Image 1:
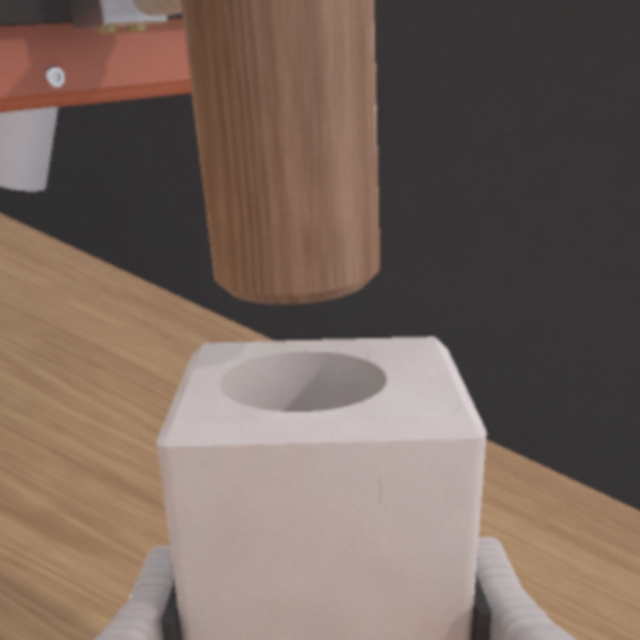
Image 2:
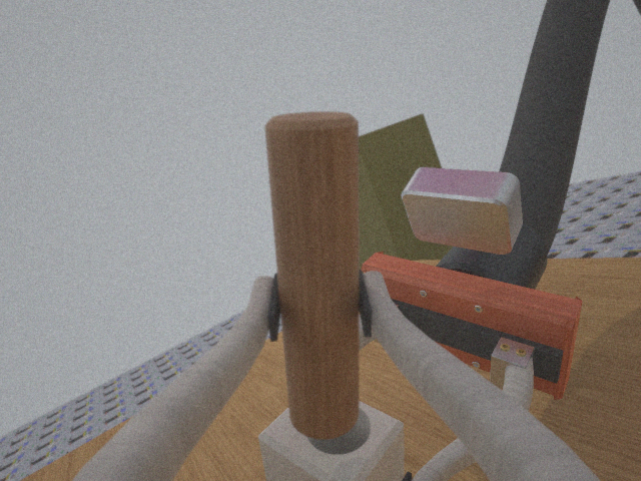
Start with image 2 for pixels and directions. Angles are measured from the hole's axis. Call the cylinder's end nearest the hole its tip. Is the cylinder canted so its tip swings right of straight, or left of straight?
Left
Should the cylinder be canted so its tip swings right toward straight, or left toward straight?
Right
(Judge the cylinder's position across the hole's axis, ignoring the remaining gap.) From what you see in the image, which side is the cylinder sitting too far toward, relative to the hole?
The left
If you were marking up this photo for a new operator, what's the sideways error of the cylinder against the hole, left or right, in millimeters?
Left, 4.9 mm
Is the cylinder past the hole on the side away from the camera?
No
